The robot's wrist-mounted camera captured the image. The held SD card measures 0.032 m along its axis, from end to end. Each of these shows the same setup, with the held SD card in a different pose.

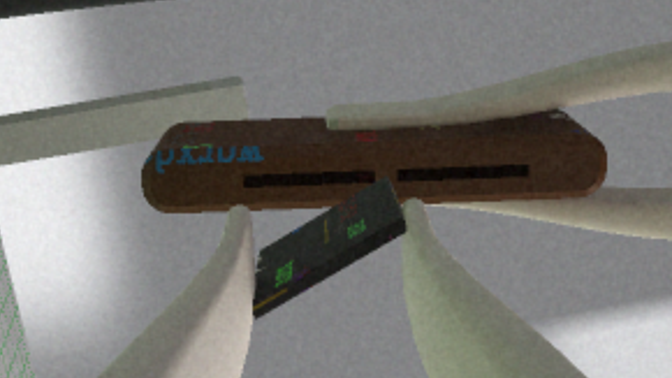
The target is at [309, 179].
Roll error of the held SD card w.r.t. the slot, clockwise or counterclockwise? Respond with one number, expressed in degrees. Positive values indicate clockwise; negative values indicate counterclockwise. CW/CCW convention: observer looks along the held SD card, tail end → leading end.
-29
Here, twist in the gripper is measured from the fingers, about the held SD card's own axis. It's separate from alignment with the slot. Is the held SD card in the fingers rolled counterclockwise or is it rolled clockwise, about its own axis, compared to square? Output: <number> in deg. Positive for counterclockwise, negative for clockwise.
29
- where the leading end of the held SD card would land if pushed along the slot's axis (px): [324, 182]
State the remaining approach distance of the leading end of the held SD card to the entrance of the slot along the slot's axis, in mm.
Unclear from nearly end-on: about 15 to 35 mm. A side view would settle it.

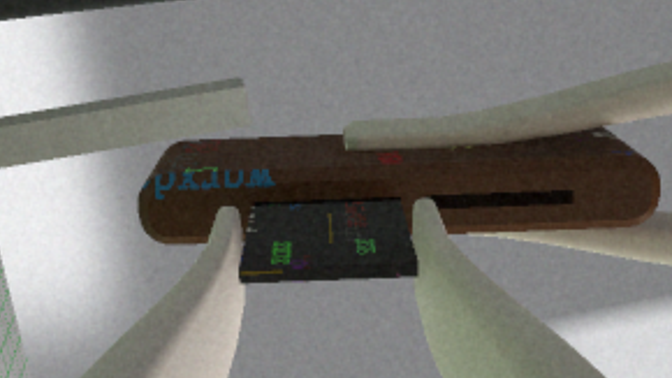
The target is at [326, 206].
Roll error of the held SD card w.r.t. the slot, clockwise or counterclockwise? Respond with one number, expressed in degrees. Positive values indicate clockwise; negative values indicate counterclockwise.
0
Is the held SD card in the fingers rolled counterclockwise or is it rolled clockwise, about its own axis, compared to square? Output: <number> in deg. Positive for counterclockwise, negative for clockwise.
0
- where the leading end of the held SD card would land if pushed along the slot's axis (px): [326, 206]
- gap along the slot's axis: 1.7 mm

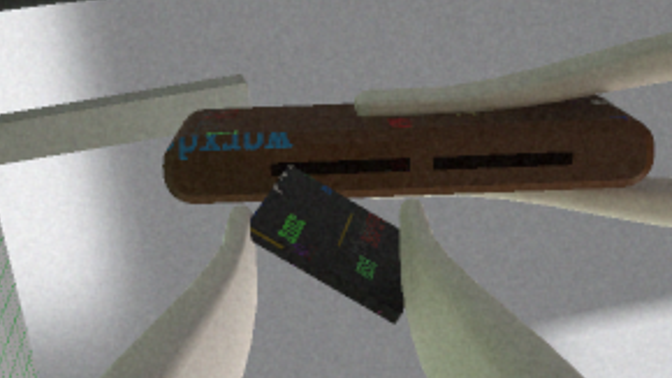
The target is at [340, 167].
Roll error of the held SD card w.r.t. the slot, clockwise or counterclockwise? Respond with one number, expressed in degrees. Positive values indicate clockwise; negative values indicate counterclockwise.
32
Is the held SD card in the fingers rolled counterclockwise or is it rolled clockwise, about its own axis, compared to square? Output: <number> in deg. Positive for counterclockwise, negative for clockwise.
-31
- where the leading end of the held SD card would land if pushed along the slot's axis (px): [348, 185]
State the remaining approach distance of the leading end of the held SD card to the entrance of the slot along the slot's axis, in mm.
Unclear from nearly end-on: about 6 to 26 mm. A side view would settle it.

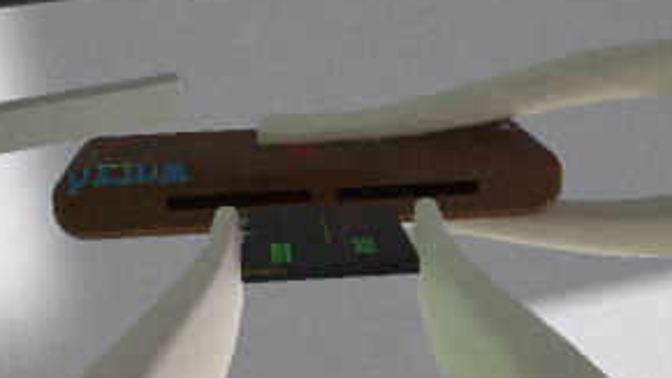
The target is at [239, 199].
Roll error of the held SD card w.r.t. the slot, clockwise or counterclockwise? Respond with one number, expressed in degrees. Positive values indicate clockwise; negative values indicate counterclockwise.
0
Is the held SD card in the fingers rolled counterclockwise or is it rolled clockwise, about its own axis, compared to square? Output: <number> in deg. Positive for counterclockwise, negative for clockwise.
0
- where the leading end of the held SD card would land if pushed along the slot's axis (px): [314, 203]
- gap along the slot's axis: 6.4 mm

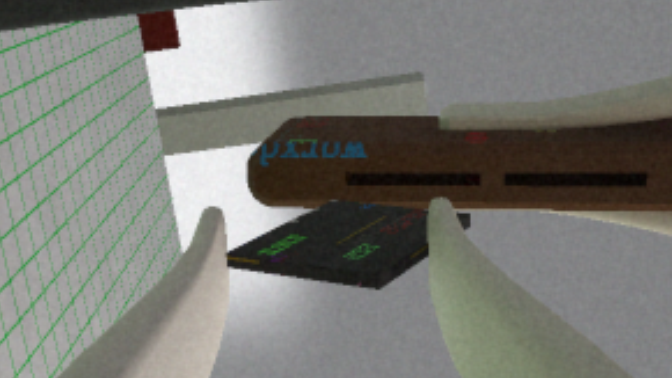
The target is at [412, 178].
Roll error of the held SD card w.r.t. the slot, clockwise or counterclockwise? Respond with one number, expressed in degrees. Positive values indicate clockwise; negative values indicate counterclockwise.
0
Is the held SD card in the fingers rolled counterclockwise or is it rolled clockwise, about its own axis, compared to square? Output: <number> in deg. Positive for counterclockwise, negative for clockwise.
0
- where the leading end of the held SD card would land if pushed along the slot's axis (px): [412, 178]
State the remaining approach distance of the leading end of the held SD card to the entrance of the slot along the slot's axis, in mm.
Unclear from nearly end-on: about 14 to 34 mm. A side view would settle it.

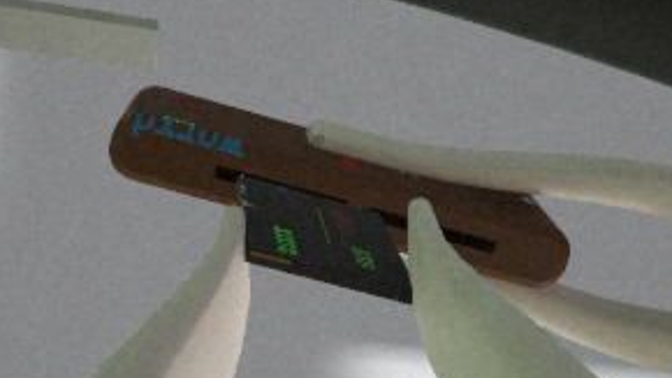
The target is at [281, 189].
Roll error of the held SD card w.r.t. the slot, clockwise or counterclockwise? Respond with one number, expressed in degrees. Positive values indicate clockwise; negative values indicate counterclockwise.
1
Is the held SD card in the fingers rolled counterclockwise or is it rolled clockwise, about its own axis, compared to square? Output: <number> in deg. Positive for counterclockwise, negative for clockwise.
-21
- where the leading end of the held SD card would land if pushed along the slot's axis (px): [305, 172]
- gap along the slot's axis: 17.2 mm
